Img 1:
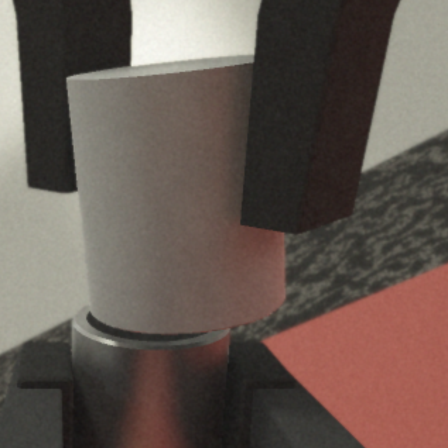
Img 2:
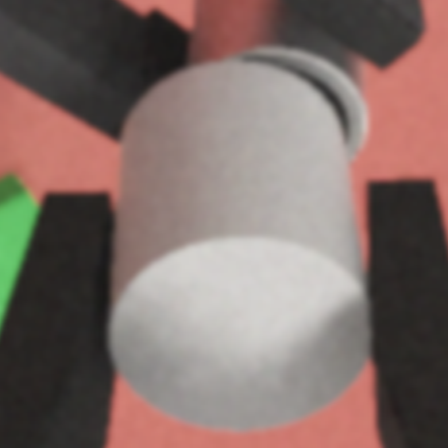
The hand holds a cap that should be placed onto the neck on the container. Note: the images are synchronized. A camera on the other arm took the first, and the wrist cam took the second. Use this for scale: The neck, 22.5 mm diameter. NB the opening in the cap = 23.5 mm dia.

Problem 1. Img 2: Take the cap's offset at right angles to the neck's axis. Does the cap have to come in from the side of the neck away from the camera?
Yes
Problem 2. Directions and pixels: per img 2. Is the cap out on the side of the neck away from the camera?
Yes
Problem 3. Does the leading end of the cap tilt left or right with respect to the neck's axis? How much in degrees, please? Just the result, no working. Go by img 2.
5 degrees left
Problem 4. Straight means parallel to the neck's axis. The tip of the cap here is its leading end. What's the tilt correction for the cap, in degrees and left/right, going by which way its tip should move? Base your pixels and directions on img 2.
5° right
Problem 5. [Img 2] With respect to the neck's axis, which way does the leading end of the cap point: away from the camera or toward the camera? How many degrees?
4 degrees away
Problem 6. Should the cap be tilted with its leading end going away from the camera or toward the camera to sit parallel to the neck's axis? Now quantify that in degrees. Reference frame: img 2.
4 degrees toward
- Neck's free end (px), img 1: (150, 318)
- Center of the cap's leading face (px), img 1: (185, 301)
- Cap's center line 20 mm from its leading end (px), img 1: (177, 156)
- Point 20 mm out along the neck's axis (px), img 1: (156, 178)
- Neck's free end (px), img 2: (273, 127)
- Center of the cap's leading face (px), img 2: (232, 156)
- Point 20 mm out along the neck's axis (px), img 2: (268, 244)
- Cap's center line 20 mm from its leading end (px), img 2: (238, 266)
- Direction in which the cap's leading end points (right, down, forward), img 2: [-0.16, -0.53, 0.83]
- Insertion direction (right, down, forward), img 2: [-0.07, -0.59, 0.80]
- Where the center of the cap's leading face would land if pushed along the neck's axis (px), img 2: (233, 137)
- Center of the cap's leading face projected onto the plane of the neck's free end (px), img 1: (184, 324)
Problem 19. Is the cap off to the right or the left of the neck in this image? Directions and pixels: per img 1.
The right
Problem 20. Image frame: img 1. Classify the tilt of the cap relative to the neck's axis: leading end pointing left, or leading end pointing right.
Right
